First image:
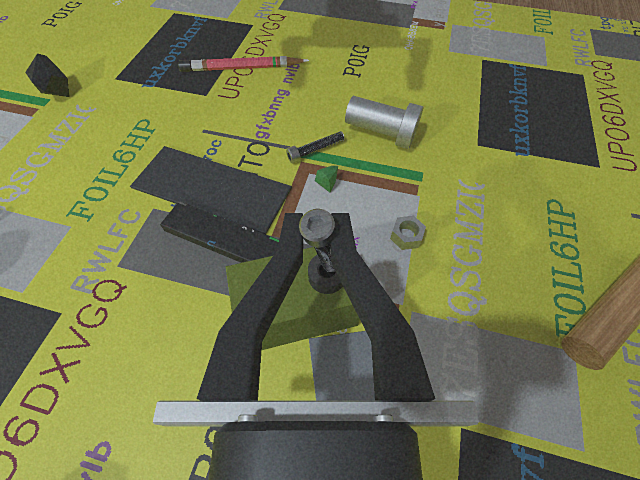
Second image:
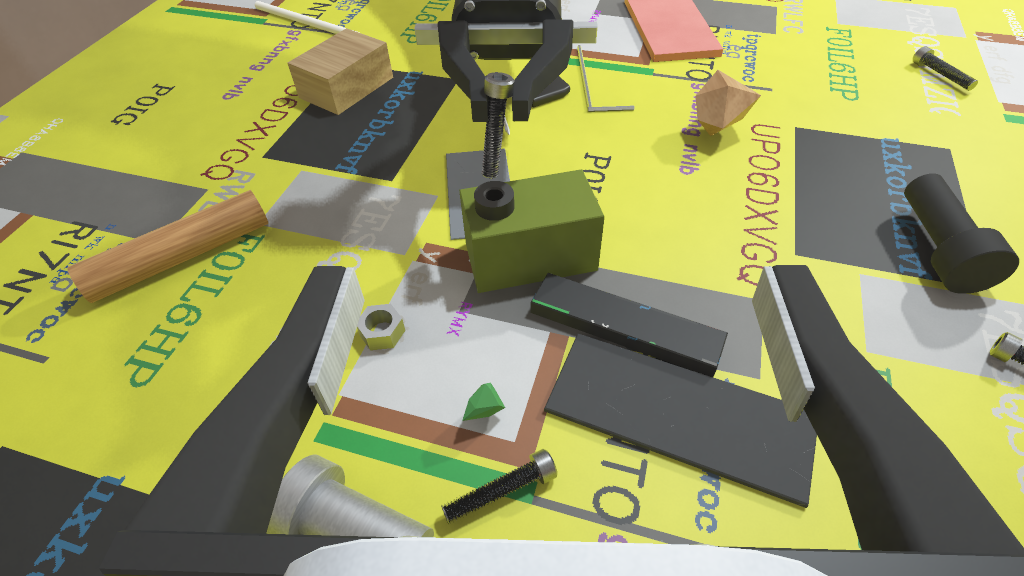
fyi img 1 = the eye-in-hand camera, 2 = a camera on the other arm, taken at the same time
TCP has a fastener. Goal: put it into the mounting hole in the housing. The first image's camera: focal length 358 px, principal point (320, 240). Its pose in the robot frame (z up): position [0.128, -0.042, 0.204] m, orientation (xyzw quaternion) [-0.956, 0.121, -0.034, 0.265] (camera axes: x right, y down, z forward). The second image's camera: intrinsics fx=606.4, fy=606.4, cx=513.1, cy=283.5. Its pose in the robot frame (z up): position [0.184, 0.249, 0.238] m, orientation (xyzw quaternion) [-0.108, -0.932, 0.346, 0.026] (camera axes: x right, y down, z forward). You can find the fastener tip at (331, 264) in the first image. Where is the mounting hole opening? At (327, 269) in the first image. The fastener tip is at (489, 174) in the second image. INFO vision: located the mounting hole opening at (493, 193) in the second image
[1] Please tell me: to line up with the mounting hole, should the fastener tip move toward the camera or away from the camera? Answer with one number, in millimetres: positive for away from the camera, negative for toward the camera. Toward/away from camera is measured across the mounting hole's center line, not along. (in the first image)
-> 2.3

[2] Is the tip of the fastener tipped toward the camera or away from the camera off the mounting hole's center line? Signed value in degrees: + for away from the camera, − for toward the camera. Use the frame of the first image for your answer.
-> 10

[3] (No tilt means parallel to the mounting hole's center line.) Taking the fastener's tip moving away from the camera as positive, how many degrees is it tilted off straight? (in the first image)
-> 10°

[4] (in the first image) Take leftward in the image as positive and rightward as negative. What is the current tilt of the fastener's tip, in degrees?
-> -7°

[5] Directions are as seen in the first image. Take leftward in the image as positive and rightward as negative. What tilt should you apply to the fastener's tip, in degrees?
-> 7°

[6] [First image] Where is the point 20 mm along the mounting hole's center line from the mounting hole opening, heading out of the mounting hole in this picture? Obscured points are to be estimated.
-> (328, 248)

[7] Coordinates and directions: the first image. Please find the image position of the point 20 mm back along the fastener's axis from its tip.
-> (325, 249)

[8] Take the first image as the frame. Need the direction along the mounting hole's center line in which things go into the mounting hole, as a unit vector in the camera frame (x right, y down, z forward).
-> [0.00, 0.51, 0.86]

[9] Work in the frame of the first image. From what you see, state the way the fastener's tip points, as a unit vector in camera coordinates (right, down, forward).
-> [0.14, 0.36, 0.92]

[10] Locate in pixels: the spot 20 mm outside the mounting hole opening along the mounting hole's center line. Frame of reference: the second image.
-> (491, 159)

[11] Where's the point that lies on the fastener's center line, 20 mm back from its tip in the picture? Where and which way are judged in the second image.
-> (493, 134)

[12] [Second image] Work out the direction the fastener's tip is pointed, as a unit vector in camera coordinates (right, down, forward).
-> [-0.12, 0.76, 0.64]

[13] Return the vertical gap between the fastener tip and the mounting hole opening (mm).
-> 9.8

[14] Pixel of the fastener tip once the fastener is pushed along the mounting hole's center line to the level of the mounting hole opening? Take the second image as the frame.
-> (490, 190)

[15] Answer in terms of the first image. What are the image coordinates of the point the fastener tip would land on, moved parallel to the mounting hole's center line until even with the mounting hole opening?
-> (330, 273)

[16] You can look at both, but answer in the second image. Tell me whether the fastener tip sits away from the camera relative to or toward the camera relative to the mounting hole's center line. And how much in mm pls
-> 2.5 mm away

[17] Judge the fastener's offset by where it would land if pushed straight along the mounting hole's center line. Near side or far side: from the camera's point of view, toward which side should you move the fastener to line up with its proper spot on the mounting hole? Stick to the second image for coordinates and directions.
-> Near side
